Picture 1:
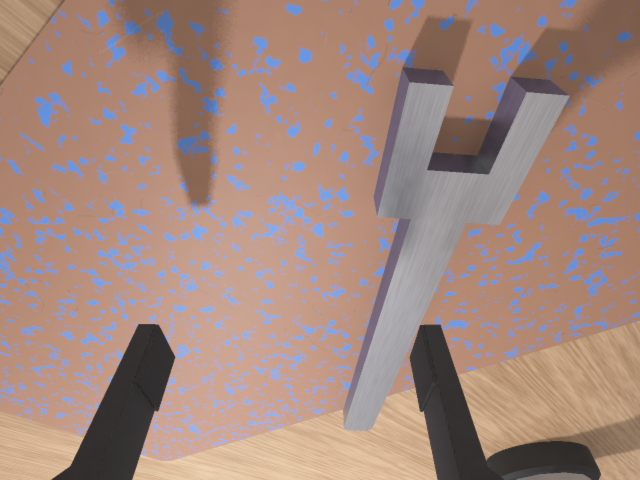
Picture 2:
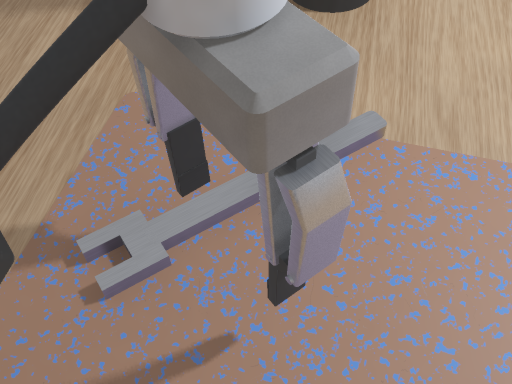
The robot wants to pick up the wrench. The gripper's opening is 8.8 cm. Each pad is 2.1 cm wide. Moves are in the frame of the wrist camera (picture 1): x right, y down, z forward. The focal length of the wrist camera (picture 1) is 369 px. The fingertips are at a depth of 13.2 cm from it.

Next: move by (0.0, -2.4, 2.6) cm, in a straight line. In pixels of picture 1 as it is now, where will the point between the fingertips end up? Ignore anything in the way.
(296, 267)

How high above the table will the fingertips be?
0.4 cm

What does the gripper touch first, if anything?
The wrench

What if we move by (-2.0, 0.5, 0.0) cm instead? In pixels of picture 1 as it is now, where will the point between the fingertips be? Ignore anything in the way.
(234, 355)

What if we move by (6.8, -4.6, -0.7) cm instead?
(490, 211)
